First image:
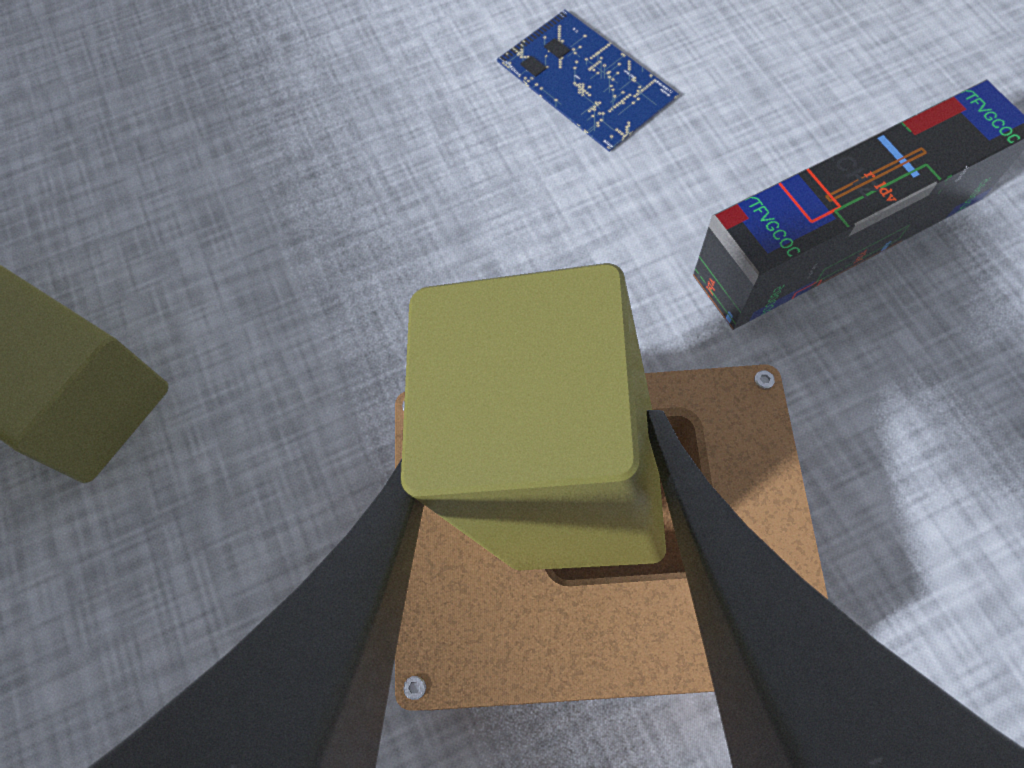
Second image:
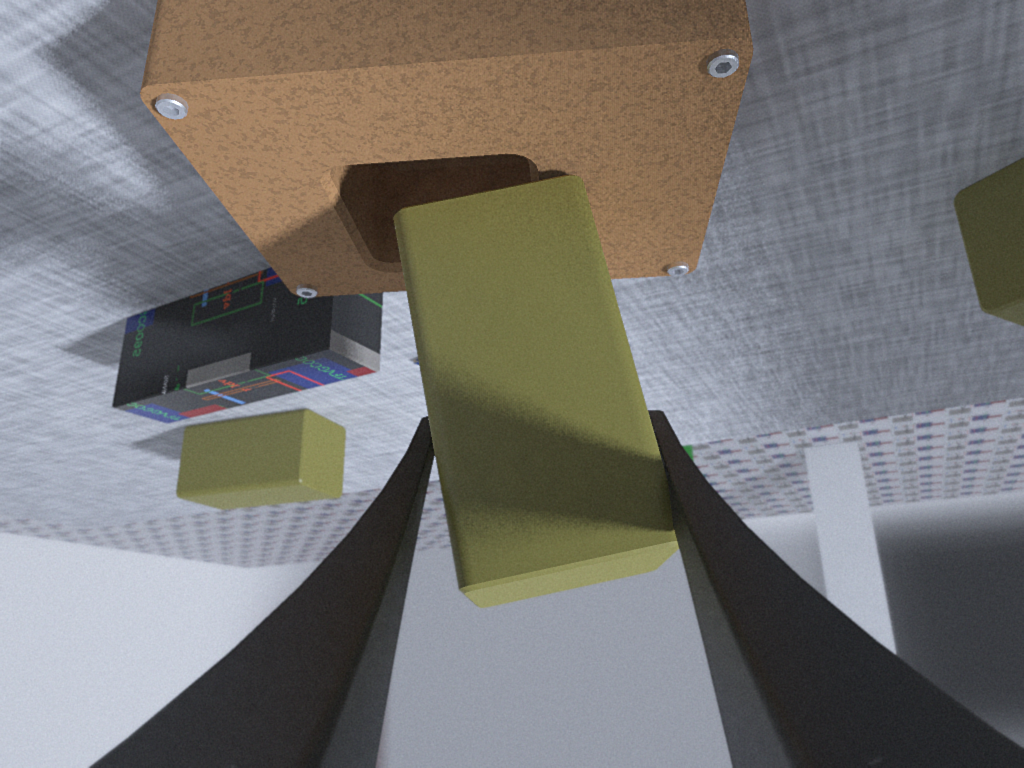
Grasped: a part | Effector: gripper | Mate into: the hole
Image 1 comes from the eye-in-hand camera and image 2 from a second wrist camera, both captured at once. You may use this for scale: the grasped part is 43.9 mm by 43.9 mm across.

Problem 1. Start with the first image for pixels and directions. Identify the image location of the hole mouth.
(625, 493)
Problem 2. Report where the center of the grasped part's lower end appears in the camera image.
(582, 489)
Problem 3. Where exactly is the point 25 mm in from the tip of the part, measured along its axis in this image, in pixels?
(567, 463)
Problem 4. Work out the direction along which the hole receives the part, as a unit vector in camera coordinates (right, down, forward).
[0.05, 0.39, 0.92]
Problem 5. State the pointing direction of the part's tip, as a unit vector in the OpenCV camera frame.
[0.23, 0.39, 0.89]
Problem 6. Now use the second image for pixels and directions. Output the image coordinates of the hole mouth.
(442, 220)
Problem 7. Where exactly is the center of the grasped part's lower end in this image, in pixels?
(493, 238)
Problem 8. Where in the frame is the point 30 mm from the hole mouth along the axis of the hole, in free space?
(440, 329)
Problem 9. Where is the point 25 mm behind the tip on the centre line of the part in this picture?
(513, 328)
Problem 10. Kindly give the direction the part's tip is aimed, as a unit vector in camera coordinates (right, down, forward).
[-0.20, -0.91, 0.35]
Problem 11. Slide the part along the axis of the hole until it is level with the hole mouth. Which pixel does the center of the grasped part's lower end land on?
(493, 218)
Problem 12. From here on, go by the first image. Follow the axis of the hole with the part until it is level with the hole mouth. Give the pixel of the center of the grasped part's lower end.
(581, 494)
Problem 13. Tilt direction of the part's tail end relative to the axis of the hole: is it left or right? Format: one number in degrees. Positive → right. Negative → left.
-11
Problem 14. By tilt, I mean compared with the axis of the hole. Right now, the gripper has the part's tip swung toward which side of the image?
Right
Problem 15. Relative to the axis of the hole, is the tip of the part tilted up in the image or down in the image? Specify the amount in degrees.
0°
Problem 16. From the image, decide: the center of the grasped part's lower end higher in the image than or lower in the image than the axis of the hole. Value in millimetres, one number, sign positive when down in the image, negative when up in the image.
+0.2
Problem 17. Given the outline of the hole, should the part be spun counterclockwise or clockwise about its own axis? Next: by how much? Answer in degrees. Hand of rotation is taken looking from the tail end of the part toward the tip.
3° counterclockwise
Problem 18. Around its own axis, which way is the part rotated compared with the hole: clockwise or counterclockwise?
Clockwise
